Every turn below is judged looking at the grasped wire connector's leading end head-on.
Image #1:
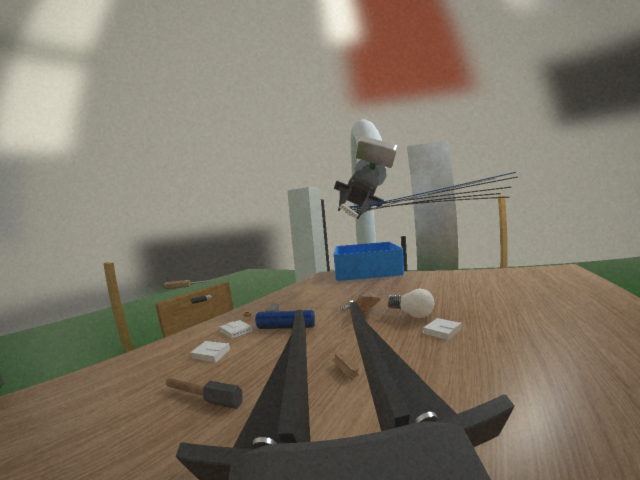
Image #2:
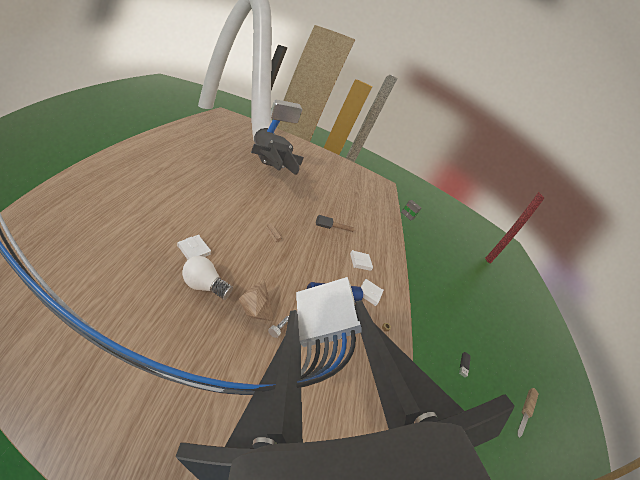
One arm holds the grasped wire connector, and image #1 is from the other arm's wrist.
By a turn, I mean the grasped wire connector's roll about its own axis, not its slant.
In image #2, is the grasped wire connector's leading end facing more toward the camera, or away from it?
Away
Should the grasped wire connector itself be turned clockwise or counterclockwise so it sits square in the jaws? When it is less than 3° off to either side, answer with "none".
Counterclockwise
